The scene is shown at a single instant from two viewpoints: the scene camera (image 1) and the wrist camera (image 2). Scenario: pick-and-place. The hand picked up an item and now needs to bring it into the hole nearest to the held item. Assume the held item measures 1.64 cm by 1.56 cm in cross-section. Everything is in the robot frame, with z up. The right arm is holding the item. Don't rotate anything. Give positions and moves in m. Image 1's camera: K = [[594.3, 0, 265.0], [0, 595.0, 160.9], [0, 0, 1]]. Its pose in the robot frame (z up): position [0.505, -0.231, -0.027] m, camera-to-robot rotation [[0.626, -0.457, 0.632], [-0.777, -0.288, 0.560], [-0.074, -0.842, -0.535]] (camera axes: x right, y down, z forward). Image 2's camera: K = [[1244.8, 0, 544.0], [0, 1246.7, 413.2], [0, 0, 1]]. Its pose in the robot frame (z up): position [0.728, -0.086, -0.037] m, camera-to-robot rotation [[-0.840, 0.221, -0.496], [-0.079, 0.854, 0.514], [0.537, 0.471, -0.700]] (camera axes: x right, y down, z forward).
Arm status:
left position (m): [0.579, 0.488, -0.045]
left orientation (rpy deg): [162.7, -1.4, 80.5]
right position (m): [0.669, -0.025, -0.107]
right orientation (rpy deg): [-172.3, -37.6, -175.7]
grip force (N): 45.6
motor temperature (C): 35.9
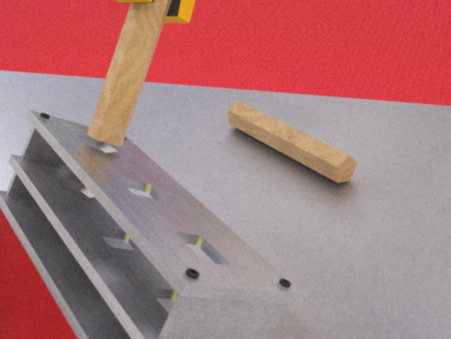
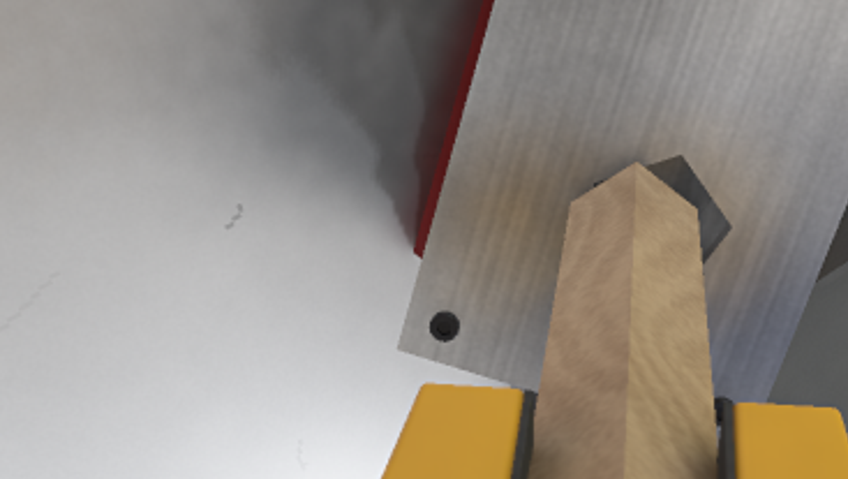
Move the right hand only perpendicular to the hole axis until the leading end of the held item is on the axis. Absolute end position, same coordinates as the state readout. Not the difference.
[0.666, -0.024, -0.105]
